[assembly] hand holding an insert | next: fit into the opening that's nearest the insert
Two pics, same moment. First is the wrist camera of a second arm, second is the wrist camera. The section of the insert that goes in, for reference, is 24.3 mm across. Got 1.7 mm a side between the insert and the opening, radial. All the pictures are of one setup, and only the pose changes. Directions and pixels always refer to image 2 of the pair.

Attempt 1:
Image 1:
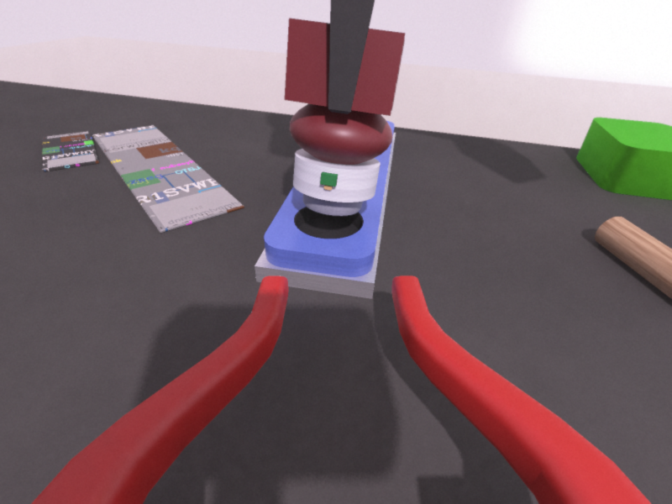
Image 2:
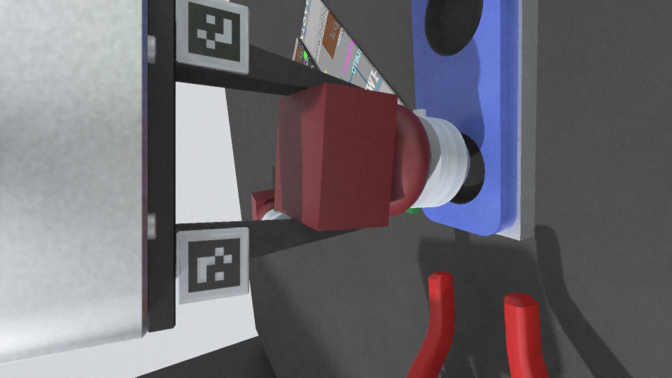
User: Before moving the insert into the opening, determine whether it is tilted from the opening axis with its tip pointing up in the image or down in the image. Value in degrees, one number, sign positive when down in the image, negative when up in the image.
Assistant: 9
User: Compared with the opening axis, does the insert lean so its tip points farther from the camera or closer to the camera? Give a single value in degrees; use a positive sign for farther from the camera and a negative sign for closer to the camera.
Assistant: 5

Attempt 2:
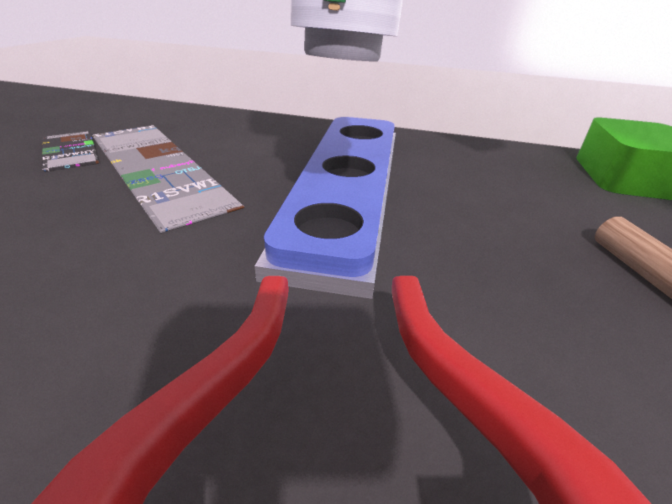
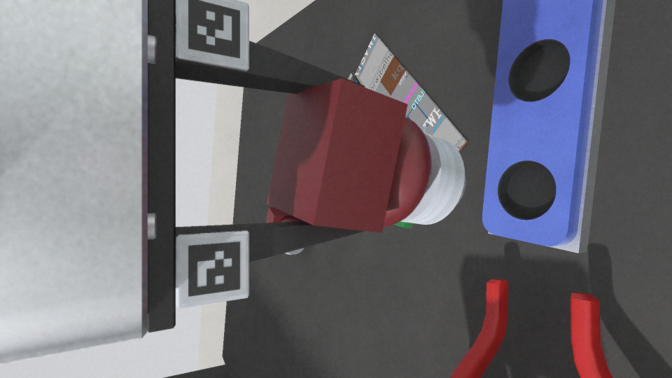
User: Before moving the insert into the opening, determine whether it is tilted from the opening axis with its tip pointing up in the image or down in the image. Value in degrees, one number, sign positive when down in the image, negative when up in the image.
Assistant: 7
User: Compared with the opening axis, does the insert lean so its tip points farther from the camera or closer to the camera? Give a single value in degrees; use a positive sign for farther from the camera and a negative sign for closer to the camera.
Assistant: 2

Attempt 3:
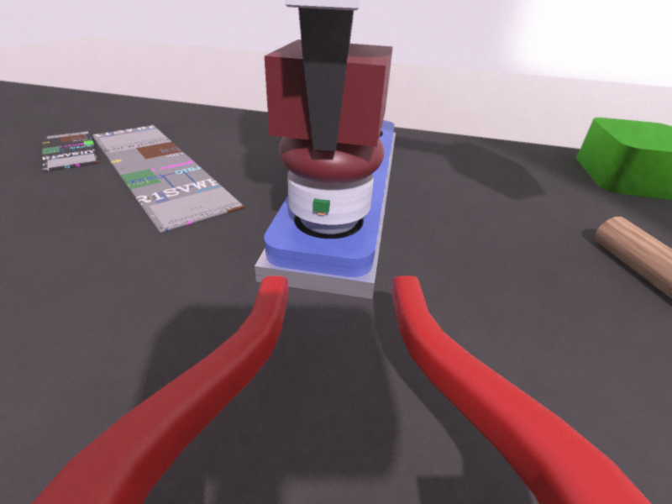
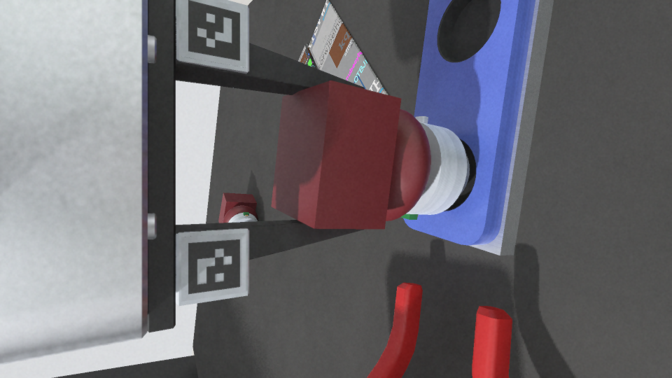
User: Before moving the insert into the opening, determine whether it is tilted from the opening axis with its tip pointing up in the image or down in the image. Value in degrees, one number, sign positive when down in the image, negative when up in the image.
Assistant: 0
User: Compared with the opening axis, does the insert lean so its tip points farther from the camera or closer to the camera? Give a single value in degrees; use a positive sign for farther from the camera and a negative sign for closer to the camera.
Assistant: 0

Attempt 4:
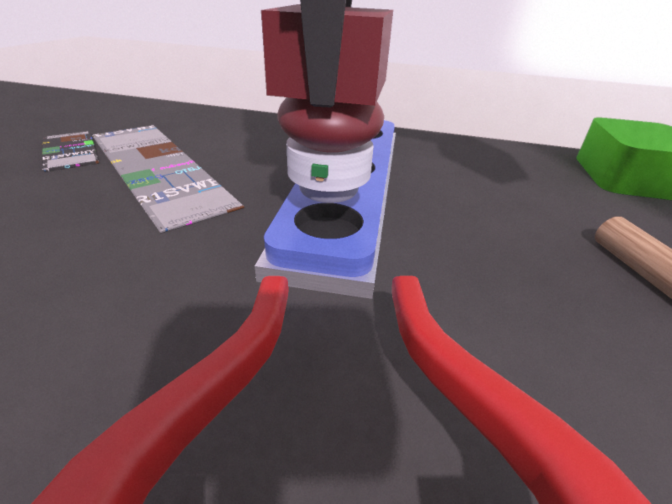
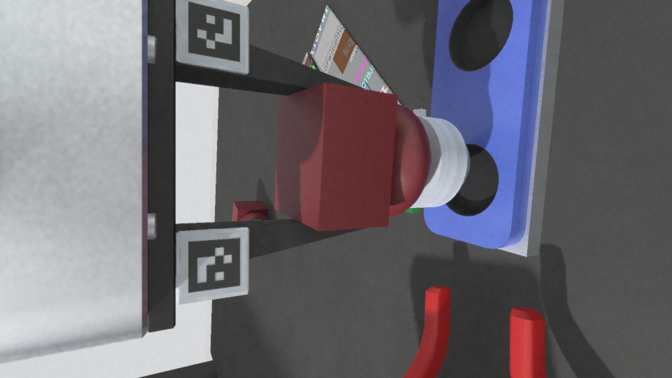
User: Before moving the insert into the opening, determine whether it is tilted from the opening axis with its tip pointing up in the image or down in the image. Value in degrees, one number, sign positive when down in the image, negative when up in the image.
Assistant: 0
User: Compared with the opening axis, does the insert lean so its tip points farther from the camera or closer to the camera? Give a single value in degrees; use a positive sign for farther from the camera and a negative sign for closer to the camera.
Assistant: 0
